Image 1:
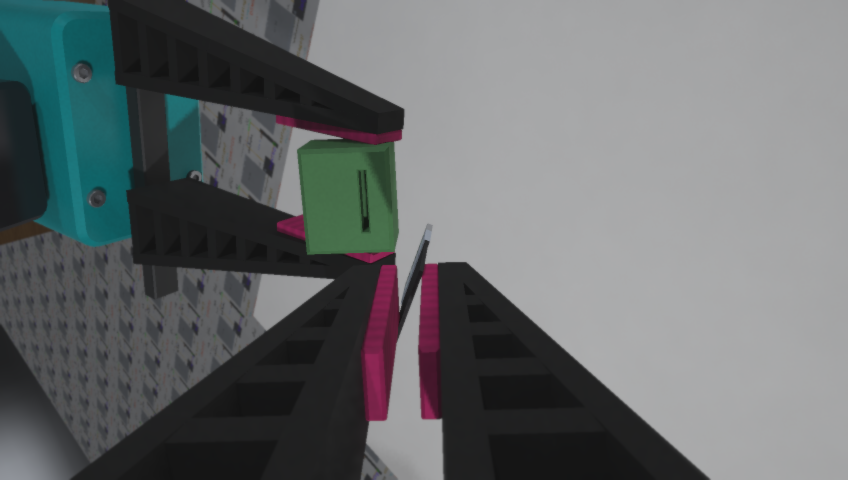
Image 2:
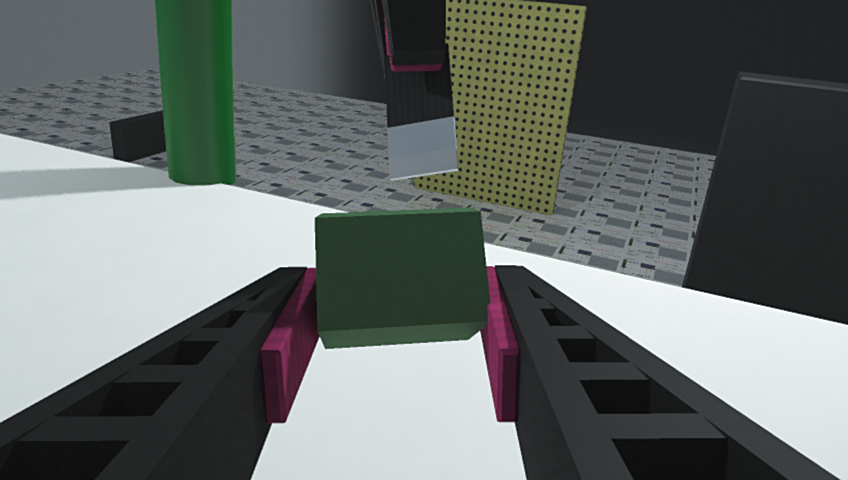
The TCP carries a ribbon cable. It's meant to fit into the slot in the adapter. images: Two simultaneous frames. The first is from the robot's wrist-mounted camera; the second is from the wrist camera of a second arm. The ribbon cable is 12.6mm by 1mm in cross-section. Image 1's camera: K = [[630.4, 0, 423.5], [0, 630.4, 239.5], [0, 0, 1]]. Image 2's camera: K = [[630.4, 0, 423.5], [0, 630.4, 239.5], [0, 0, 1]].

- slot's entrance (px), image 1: [363, 201]
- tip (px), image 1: [418, 254]
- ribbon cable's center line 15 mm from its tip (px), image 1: [412, 283]
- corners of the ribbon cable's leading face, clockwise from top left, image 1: [427, 223], [432, 225], [410, 285], [405, 283]
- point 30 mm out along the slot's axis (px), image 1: [342, 243]
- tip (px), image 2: [423, 174]
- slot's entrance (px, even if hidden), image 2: [392, 236]
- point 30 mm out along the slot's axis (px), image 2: [381, 65]
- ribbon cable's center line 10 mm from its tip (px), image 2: [420, 123]
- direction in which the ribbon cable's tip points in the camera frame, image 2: [0.06, 0.97, -0.24]
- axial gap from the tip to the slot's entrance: 14.7 mm
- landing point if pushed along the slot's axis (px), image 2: [430, 253]
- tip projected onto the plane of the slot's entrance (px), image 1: [421, 233]

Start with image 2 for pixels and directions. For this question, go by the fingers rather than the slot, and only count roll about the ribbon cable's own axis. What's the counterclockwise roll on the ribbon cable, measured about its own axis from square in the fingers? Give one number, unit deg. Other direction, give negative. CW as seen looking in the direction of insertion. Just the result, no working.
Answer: -21

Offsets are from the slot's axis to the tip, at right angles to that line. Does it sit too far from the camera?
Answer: Yes.

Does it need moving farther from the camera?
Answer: No.

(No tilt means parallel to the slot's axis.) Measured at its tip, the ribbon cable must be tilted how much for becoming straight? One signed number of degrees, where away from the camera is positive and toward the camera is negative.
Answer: -2°

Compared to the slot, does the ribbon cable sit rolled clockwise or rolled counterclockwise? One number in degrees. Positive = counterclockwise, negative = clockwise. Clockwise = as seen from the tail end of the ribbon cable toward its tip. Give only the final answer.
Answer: -22

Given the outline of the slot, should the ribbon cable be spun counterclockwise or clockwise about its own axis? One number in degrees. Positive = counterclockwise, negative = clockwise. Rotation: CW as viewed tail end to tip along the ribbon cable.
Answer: 22

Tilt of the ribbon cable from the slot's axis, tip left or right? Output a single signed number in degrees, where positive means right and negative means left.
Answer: -1

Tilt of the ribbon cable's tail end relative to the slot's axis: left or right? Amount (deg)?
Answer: 1 deg right

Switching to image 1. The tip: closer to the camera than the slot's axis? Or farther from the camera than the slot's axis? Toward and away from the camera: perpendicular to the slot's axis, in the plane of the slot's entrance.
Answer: farther

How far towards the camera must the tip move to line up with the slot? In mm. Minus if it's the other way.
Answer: 3.1
